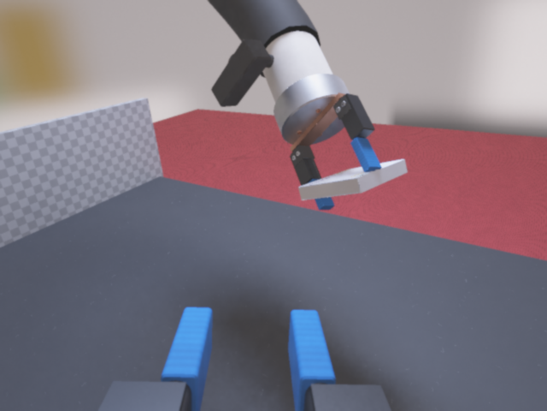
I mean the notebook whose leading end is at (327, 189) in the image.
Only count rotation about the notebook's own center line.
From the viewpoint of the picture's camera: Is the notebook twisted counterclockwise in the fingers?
No
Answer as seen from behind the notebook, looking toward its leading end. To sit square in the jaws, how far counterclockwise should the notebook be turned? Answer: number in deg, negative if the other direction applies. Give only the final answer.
-26
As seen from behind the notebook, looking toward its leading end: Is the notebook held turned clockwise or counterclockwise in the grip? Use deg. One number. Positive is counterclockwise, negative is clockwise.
26
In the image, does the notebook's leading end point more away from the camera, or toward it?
Toward
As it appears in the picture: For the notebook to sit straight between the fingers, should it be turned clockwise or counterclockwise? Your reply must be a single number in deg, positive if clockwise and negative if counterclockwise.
-26
